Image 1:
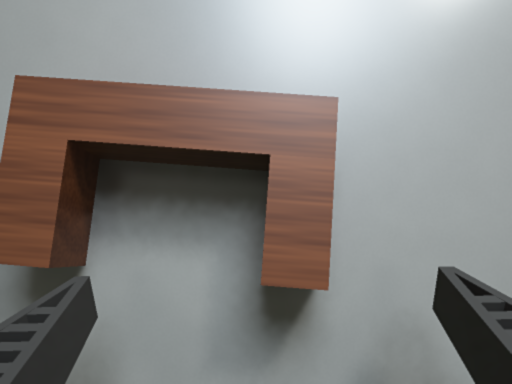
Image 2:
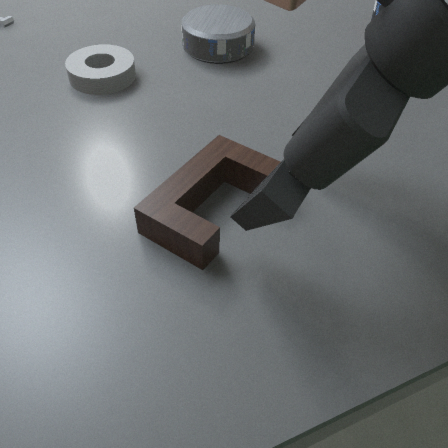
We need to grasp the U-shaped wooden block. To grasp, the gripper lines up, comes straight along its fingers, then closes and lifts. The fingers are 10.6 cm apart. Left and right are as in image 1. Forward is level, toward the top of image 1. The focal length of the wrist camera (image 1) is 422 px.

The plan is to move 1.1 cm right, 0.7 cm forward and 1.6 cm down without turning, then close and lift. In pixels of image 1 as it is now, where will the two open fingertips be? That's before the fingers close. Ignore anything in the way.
[144, 270] and [446, 262]

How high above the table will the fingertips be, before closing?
1.1 cm

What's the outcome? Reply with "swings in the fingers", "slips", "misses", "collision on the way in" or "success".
success

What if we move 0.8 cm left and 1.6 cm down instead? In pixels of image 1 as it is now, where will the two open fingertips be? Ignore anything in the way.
[88, 292] and [392, 284]
